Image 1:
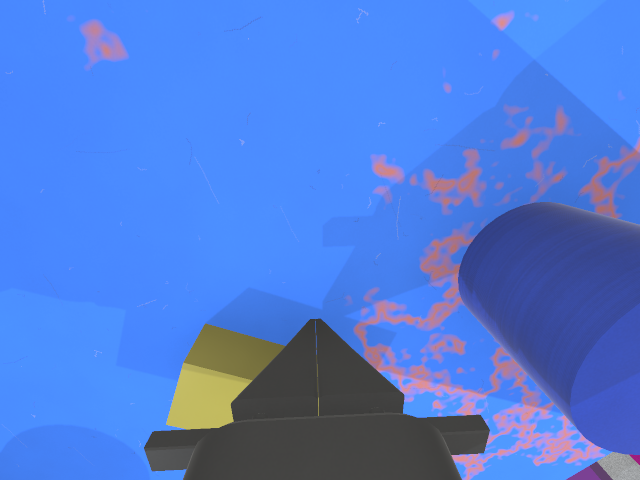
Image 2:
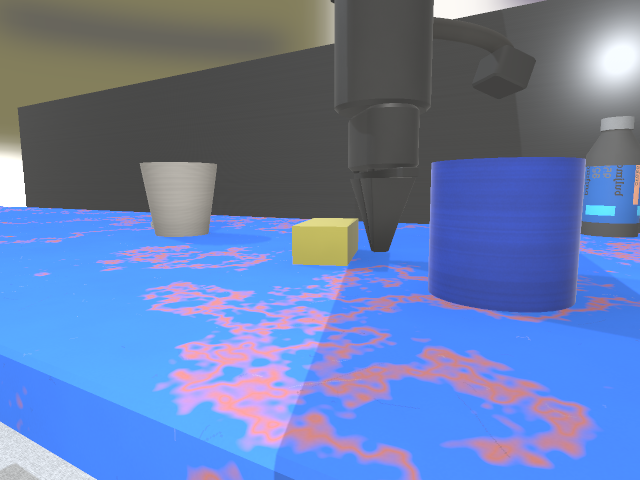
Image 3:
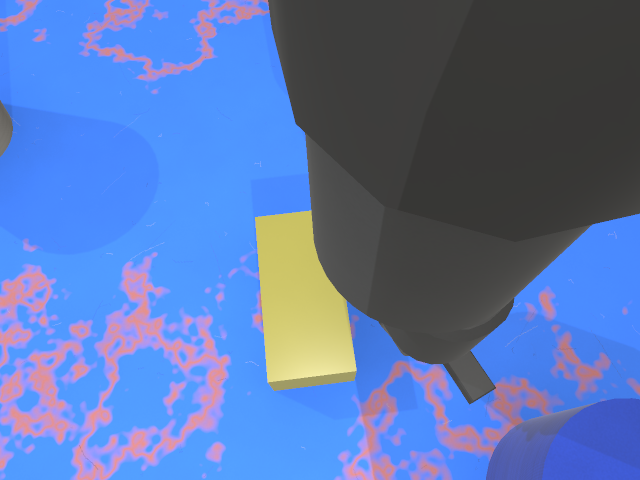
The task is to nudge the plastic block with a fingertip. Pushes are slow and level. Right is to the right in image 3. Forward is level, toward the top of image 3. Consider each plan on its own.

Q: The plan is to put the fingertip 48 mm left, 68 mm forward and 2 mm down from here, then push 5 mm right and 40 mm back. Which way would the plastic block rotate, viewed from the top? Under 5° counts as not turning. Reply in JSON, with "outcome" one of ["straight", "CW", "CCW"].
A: {"outcome": "straight"}

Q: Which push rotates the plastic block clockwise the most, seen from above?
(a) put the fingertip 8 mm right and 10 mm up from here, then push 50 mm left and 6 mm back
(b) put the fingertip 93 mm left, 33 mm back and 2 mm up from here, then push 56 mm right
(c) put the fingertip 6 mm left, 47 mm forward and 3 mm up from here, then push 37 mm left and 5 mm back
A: (a)

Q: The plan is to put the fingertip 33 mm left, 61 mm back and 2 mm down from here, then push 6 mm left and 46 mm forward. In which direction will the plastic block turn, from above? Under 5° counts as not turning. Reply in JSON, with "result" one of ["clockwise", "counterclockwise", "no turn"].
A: {"result": "no turn"}

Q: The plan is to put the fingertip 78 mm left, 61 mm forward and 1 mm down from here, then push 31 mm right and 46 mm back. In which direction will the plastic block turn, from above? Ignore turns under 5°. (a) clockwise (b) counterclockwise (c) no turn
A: c

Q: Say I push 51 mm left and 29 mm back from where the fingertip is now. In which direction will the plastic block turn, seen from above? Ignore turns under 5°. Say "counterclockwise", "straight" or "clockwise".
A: clockwise

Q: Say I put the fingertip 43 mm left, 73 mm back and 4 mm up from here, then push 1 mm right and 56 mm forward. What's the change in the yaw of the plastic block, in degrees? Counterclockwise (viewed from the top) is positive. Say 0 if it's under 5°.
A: 0
